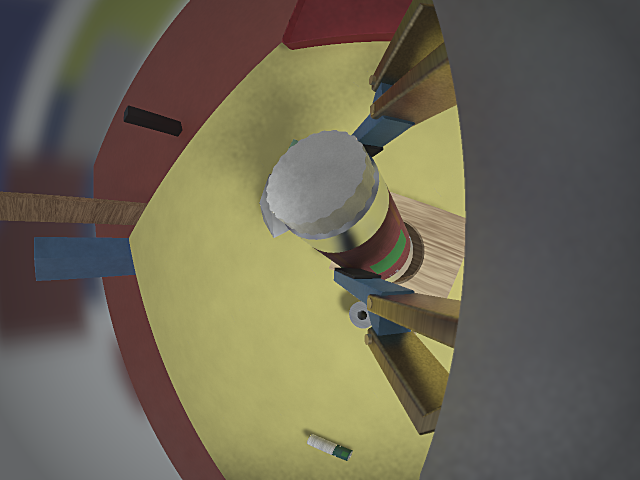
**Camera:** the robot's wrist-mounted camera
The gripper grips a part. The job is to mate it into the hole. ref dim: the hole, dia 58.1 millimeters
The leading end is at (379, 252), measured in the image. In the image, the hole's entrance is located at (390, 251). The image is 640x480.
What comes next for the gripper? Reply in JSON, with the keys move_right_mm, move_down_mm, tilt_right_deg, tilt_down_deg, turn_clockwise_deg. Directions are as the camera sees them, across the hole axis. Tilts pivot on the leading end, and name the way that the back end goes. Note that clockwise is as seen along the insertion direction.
{"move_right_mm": 2.2, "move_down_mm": -0.5, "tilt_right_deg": 0, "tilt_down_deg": 21, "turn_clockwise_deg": 0}
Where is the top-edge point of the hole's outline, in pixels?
(390, 219)
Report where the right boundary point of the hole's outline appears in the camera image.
(422, 251)
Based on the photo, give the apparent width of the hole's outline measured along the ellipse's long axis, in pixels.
64 px
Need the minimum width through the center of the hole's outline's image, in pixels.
61 px
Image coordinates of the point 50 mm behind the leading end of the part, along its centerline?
(359, 227)
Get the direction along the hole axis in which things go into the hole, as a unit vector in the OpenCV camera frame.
[0.49, 0.01, 0.87]
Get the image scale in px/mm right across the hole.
1.1
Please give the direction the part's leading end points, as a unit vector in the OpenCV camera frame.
[0.46, 0.36, 0.81]
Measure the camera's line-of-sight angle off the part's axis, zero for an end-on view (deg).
25 degrees
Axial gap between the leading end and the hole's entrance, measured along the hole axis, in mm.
Unclear from nearly end-on: about 8 to 33 mm. A side view would help.
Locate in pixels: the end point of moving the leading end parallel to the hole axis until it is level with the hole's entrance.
(388, 251)
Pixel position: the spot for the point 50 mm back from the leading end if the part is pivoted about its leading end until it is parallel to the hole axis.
(357, 256)
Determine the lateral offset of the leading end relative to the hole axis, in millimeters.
2 mm
